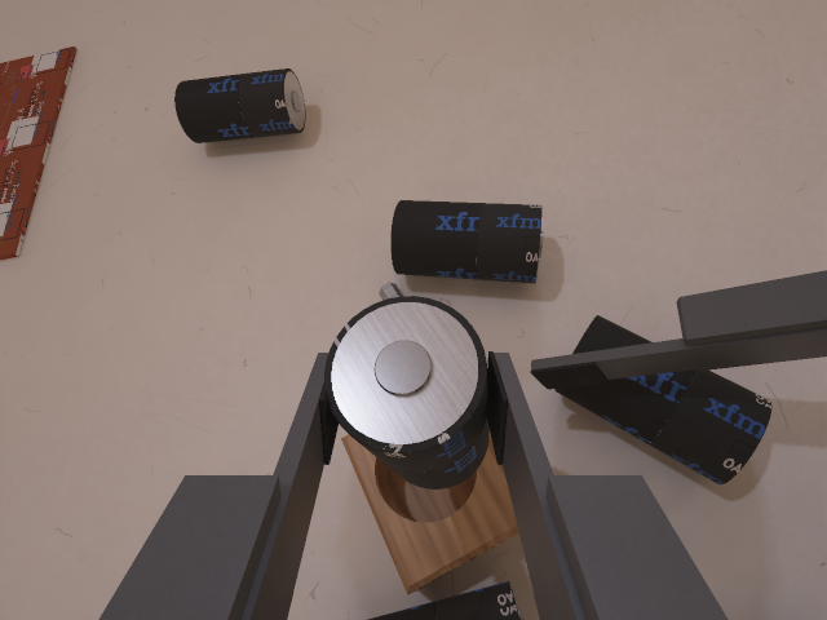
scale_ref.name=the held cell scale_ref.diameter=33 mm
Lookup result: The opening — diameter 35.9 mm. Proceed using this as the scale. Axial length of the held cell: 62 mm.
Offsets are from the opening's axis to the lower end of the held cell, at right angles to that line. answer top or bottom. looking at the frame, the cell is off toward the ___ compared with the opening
top

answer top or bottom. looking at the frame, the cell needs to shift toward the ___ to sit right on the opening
bottom

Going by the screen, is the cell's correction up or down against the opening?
The correction is down on the screen.

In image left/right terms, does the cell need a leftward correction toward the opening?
Yes

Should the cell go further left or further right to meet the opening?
left
